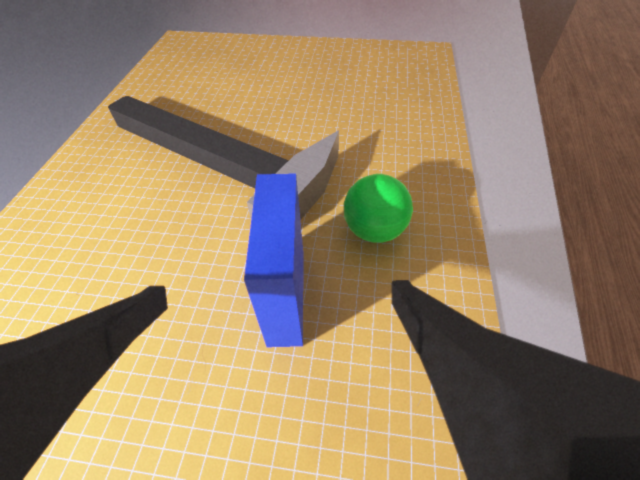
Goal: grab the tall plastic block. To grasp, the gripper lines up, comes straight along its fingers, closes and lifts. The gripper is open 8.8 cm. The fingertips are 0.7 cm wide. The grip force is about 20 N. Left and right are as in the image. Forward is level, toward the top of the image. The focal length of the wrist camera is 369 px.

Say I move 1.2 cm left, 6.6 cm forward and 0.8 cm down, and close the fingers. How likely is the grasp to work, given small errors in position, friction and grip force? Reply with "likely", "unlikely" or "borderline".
borderline

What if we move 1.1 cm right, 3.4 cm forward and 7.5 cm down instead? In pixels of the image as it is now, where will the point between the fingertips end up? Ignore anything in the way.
(314, 308)

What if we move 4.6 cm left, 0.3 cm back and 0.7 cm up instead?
(154, 294)

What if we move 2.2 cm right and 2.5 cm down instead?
(335, 322)

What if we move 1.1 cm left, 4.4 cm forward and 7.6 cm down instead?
(279, 294)

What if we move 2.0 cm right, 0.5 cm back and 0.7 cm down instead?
(331, 314)

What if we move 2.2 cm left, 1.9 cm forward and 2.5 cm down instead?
(242, 286)

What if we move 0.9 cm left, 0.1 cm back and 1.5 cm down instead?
(260, 315)

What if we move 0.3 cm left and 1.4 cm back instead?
(268, 328)
